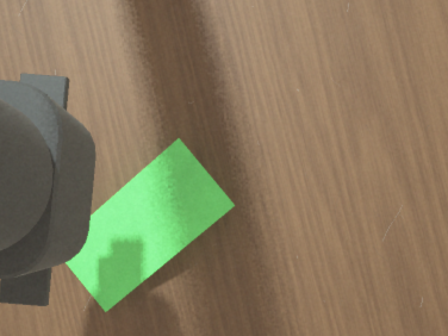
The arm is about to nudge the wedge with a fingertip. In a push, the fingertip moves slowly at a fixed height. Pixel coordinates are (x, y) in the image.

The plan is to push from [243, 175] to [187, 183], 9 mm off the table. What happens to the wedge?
It slides, and turns counterclockwise by about 5° (seen from above).

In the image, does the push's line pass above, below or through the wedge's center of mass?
Above it

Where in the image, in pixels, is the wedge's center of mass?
[159, 213]

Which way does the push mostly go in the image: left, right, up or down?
left
